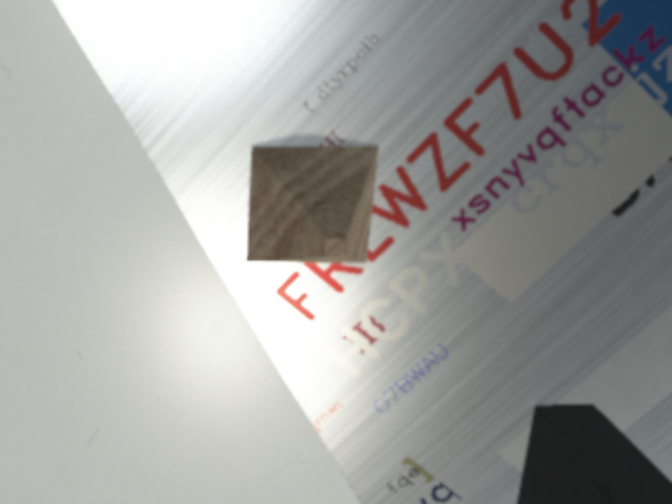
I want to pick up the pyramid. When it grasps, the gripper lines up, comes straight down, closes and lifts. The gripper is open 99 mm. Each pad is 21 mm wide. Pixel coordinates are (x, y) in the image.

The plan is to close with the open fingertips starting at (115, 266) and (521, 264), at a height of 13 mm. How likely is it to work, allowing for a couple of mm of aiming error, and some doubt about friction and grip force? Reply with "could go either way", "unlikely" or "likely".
could go either way
